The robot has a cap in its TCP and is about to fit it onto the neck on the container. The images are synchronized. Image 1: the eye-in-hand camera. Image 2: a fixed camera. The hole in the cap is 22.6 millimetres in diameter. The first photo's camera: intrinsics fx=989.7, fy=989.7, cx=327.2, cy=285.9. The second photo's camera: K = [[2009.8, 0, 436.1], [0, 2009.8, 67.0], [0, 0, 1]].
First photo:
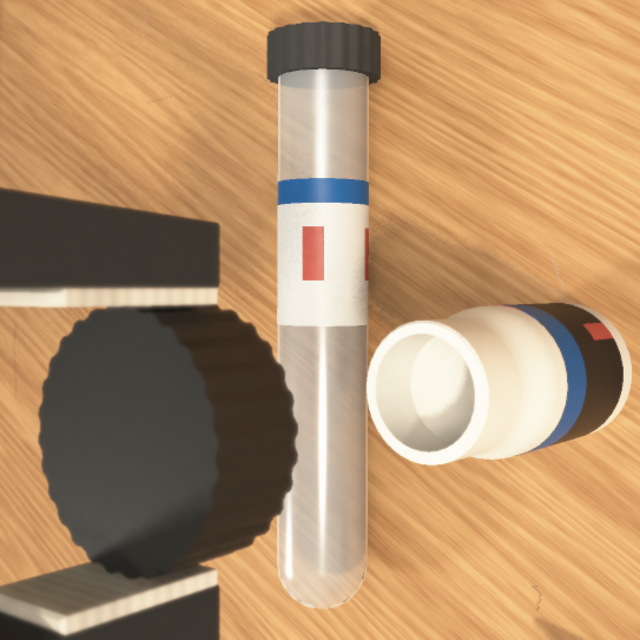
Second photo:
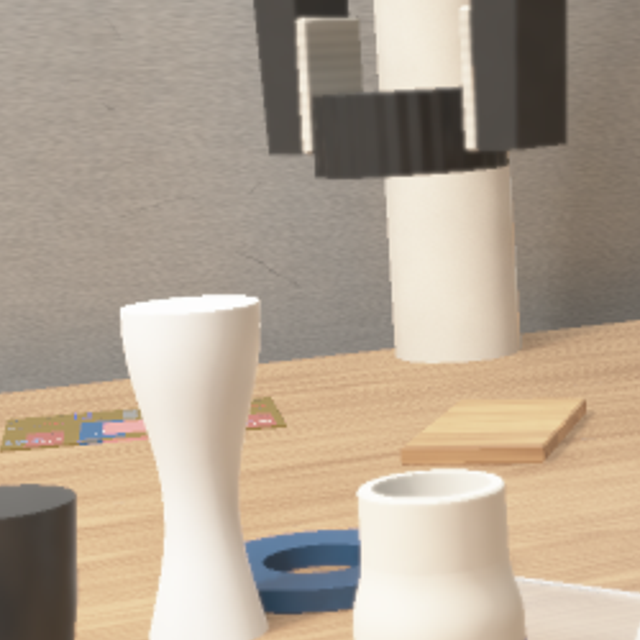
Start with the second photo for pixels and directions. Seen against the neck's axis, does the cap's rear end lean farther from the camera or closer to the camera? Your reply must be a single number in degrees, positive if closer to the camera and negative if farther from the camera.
0
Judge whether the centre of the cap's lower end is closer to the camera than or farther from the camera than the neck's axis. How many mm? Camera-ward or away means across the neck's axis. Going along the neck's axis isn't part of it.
0 mm
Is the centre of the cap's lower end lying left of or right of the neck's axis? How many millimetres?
0 mm
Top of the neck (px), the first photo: [423, 392]
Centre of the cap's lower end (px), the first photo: [202, 427]
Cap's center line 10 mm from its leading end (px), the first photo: [132, 439]
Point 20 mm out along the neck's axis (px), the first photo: [339, 406]
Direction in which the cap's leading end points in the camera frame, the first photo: [0.62, -0.01, 0.78]
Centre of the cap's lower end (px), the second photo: [412, 170]
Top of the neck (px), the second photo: [431, 484]
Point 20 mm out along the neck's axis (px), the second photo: [423, 345]
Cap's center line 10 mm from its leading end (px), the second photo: [408, 101]
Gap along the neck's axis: 45 mm
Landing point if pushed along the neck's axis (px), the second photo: [430, 485]
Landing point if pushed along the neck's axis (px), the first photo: [424, 391]
